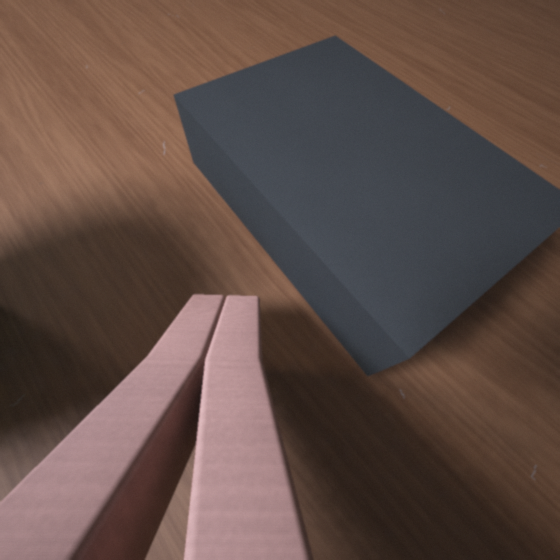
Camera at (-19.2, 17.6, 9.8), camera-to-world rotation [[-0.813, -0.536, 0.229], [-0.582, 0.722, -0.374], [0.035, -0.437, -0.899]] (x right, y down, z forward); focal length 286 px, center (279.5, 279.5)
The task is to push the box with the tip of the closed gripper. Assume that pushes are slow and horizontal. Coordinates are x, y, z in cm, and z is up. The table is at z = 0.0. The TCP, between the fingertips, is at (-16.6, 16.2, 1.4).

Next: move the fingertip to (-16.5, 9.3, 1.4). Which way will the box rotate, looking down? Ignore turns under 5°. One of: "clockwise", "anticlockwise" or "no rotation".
no rotation

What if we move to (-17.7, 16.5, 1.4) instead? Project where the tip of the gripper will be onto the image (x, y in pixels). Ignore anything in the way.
(248, 348)

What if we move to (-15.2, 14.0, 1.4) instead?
(237, 248)

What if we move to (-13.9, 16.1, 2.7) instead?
(149, 250)

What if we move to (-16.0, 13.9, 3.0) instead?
(254, 229)
